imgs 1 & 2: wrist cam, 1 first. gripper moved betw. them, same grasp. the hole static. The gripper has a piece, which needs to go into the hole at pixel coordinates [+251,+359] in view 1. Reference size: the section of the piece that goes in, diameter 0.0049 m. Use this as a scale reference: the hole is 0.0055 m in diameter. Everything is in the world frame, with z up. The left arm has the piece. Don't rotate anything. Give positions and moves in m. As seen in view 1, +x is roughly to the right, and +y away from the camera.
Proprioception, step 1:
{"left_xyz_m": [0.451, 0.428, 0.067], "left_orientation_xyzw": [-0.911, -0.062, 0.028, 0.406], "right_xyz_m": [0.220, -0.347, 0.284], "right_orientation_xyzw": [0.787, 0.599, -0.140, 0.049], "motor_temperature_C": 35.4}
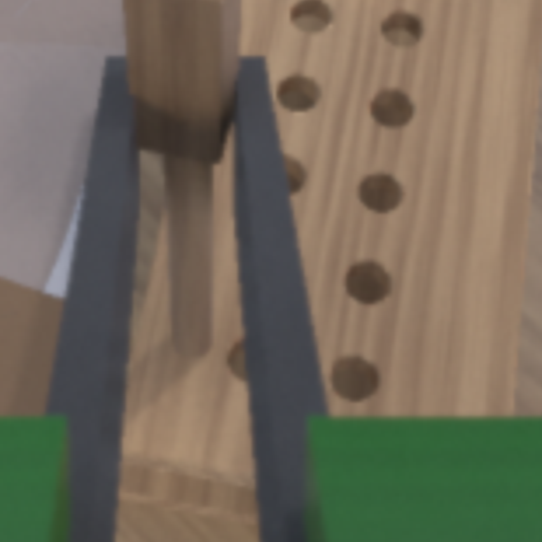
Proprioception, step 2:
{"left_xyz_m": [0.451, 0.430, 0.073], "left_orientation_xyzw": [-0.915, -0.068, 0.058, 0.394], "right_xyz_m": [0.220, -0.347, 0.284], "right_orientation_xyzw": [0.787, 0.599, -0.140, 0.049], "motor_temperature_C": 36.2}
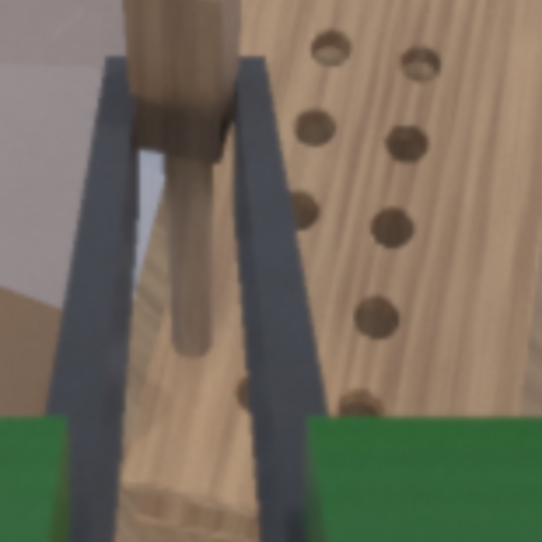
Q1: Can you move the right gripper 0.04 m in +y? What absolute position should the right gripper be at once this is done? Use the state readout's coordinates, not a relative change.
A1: [0.220, -0.307, 0.284]
